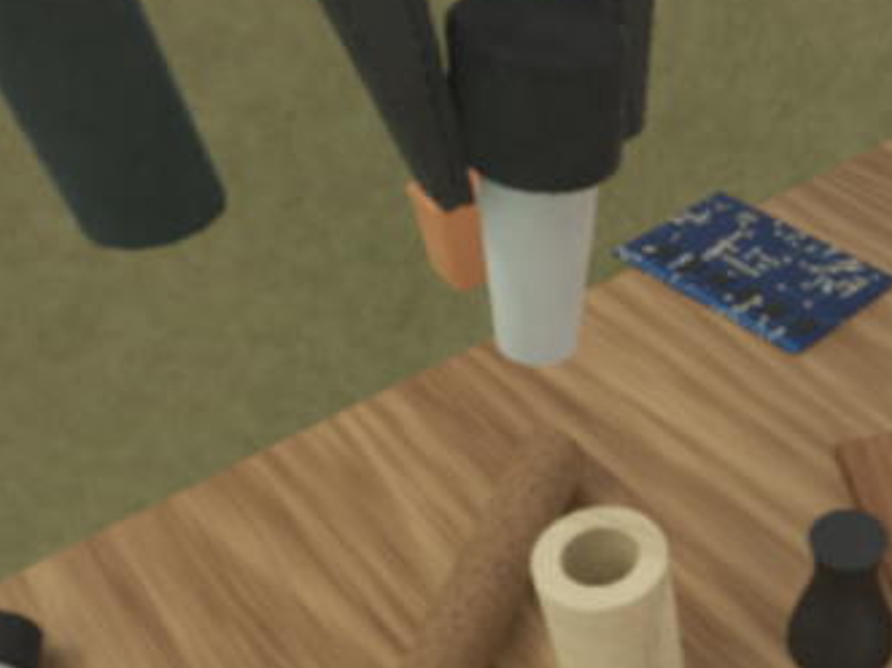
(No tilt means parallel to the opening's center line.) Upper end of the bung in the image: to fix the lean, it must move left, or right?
left
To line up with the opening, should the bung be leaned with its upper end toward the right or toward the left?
Its upper end should be leaned toward the left.
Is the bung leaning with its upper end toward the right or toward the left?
Its upper end is leaning toward the right.
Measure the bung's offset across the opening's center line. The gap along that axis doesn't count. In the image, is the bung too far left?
Yes
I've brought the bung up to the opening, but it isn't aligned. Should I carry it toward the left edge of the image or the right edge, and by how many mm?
The right edge, 2.4 mm
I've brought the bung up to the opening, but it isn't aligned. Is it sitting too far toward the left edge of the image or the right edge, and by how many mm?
The left edge, 2.4 mm
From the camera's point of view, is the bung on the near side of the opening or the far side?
The near side.
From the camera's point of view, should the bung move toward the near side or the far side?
Toward the far side.
